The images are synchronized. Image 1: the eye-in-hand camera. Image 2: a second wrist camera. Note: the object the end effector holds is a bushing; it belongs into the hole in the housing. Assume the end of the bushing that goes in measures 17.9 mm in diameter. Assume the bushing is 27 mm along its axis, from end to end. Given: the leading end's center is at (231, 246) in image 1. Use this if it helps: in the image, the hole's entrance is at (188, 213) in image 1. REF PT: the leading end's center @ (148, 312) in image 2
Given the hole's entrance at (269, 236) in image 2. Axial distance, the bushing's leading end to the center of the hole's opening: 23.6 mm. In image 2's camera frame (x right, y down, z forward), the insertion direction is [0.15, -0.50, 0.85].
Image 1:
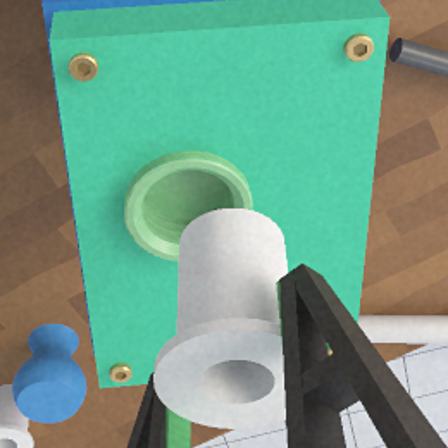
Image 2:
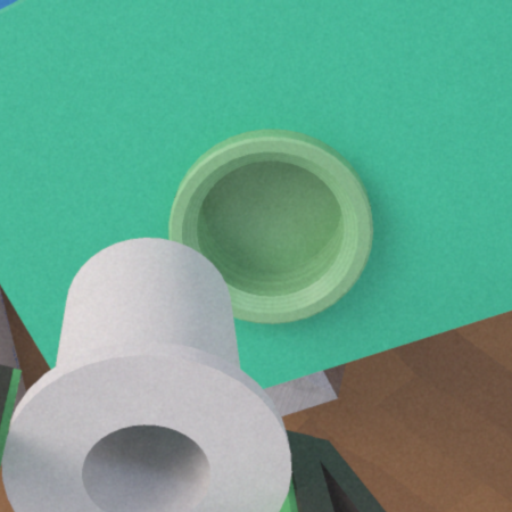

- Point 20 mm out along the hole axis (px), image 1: (197, 281)
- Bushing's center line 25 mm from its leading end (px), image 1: (236, 371)
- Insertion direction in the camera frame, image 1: [-0.08, -0.53, 0.84]
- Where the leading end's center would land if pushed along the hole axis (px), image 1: (216, 168)
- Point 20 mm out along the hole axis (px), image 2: (262, 309)
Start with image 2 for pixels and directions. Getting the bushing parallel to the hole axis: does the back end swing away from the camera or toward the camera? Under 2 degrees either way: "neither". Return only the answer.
neither
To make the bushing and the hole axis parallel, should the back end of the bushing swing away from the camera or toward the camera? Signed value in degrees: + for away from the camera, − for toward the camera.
-1
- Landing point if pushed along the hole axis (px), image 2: (175, 227)
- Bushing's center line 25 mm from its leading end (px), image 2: (146, 461)
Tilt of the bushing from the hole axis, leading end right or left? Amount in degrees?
Left, 8 degrees
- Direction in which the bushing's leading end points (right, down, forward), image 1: [0.01, -0.63, 0.78]
